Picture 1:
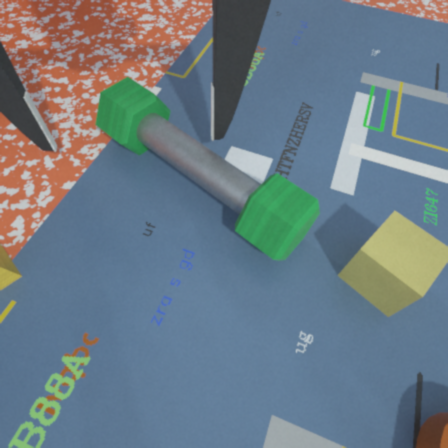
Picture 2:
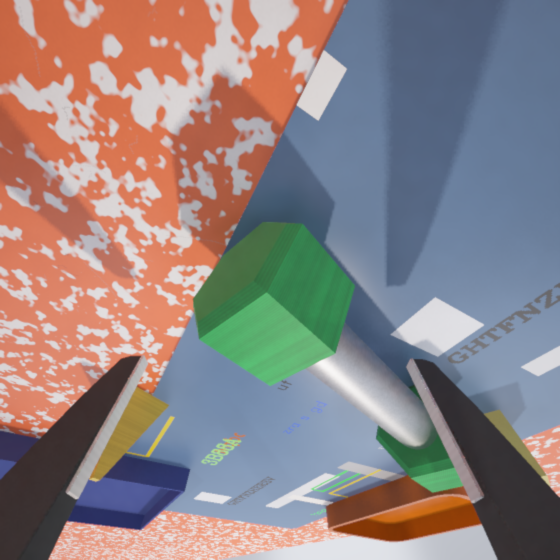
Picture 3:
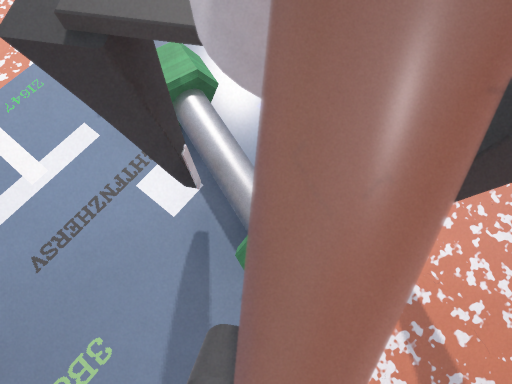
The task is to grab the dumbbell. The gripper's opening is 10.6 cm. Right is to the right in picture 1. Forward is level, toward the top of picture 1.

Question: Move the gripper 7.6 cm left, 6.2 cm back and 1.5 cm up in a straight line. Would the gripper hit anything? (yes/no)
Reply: yes
